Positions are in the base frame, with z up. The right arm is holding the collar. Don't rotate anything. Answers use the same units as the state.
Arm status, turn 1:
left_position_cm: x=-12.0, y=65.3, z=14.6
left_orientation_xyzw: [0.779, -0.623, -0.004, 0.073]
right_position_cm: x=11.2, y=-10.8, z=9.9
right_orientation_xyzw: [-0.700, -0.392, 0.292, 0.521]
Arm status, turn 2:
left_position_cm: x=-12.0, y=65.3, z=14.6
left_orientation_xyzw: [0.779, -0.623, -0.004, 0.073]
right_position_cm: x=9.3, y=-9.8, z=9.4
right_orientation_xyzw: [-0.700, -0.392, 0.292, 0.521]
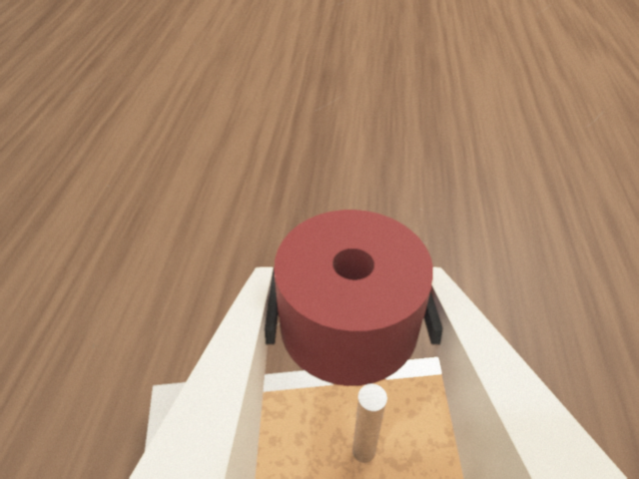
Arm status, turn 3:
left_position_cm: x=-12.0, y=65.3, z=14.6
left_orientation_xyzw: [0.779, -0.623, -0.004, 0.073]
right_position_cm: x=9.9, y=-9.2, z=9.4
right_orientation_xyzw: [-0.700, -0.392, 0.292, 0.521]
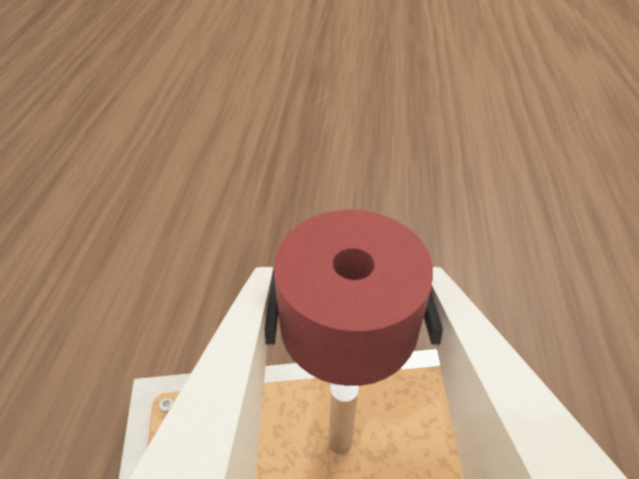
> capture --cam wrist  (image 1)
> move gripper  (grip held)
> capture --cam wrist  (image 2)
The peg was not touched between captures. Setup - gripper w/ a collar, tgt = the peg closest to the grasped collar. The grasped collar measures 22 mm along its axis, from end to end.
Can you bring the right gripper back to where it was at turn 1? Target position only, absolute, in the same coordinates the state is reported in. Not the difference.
x=11.2, y=-10.8, z=9.9
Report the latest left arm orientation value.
[0.779, -0.623, -0.004, 0.073]
